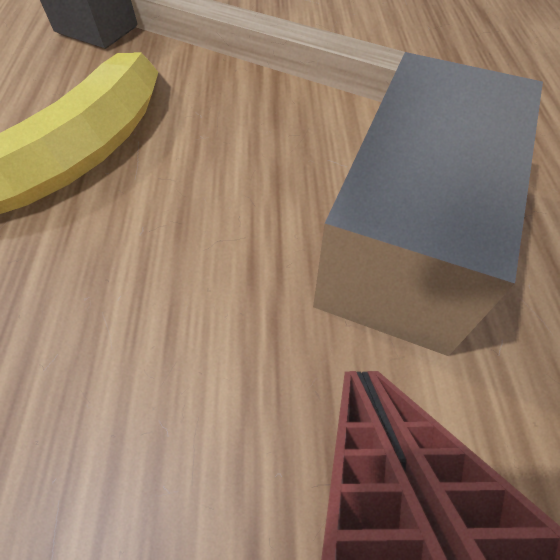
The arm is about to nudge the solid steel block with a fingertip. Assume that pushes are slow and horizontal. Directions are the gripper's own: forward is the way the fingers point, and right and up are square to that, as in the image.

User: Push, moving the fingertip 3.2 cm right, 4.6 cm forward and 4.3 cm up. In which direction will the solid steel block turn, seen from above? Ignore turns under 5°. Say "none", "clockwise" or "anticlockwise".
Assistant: none

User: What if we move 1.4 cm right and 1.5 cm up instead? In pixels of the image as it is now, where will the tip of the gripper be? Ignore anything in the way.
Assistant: (410, 350)

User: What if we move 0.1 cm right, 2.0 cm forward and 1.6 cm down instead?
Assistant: (350, 408)

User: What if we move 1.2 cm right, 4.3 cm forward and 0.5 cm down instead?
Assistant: (368, 350)

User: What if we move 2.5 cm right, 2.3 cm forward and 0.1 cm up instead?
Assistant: (417, 360)

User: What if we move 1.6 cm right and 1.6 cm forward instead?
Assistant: (398, 372)

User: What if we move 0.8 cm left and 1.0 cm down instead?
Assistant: (332, 426)

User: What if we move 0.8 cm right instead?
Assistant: (387, 397)
